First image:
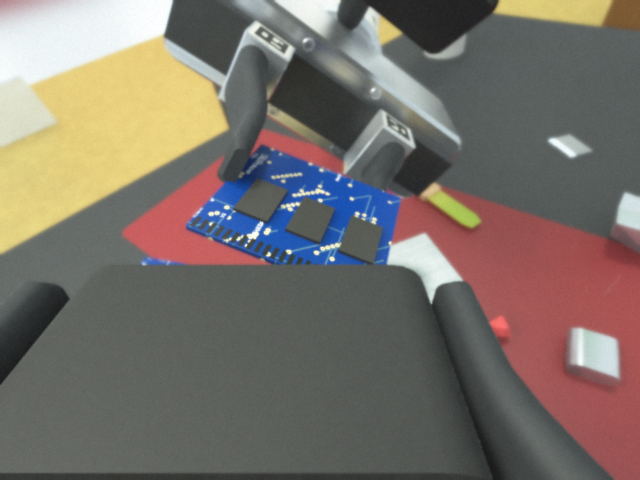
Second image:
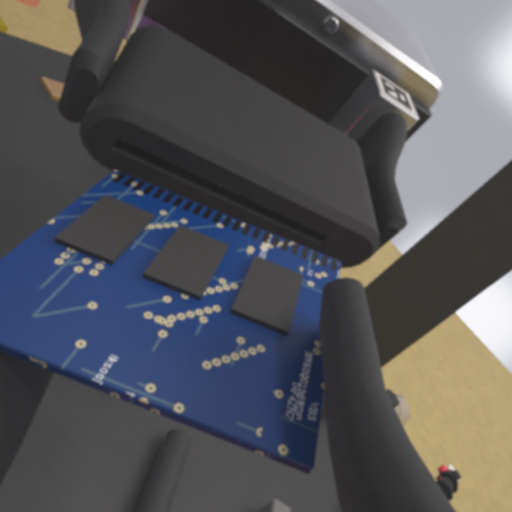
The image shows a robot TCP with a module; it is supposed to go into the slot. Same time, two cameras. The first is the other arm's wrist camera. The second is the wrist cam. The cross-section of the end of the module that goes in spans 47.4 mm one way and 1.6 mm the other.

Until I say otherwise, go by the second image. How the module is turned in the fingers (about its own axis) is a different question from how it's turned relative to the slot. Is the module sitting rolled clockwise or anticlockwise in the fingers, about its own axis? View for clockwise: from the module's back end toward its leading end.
clockwise

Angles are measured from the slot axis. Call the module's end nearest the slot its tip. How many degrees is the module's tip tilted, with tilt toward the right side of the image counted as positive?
13.4°

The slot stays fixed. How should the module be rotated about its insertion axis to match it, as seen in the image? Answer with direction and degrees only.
clockwise 14.8 degrees

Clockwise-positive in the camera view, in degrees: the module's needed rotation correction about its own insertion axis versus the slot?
14.8°

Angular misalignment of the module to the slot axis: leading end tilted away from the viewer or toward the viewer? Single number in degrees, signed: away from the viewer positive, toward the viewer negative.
11.9

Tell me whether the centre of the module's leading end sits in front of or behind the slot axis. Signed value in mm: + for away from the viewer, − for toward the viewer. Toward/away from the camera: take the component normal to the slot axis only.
0.0
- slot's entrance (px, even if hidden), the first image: (277, 286)
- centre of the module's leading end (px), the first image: (279, 265)
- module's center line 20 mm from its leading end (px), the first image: (307, 214)
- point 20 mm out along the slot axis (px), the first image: (285, 231)
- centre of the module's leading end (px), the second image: (227, 218)
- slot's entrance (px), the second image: (229, 196)
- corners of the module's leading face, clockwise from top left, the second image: (117, 170), (339, 260), (336, 266), (116, 177)
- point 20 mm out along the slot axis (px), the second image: (221, 272)
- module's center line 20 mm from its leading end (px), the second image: (191, 280)
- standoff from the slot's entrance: 6.5 mm
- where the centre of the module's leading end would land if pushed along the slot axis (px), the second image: (230, 196)
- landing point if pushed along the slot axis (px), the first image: (276, 286)
